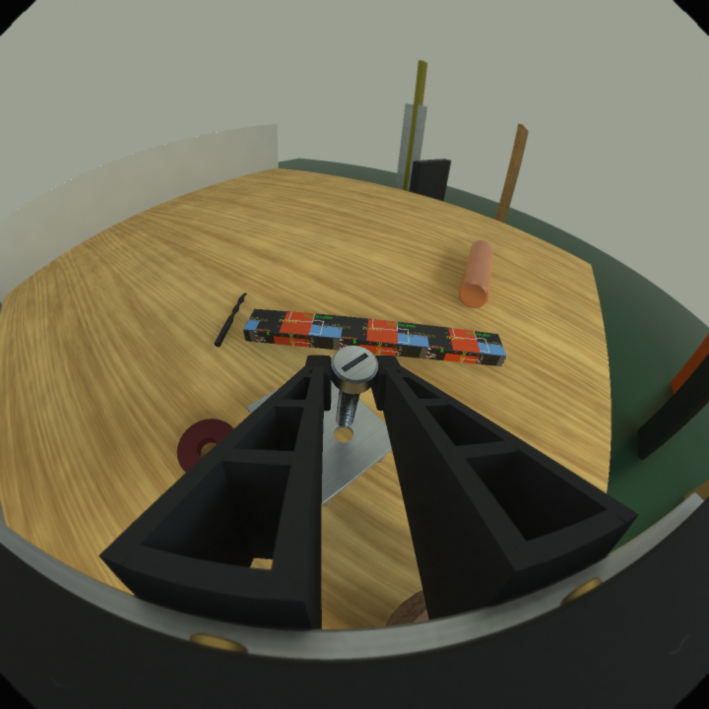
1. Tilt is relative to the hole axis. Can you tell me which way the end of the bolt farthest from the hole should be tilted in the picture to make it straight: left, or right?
Left
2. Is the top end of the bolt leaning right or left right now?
Right
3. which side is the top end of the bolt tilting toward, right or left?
right
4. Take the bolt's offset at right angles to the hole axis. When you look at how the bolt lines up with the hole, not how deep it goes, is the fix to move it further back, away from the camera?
No
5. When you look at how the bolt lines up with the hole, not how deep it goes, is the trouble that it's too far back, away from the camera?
Yes
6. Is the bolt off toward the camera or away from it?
away
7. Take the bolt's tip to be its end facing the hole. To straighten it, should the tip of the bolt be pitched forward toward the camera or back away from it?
The tip should be pitched forward toward the camera.
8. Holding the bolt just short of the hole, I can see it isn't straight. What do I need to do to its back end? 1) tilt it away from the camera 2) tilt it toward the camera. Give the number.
1
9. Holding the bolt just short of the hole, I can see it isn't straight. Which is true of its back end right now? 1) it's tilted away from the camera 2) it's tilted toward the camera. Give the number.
2
